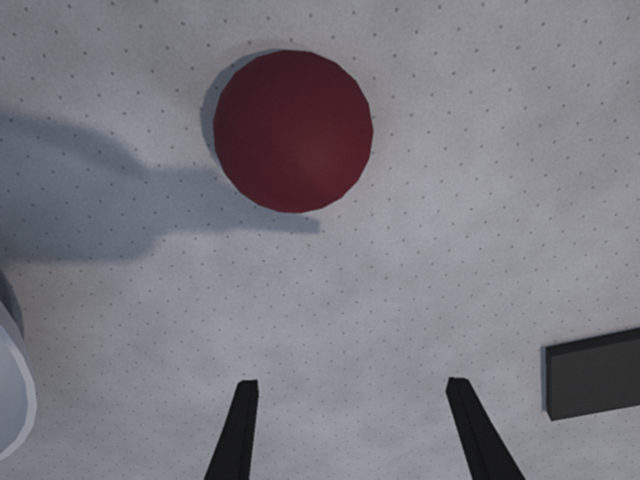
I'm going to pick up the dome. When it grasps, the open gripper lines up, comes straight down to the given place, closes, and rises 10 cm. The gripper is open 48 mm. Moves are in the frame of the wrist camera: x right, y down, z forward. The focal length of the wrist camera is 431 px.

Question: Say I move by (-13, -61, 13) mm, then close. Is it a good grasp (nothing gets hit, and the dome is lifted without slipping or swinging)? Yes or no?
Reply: No
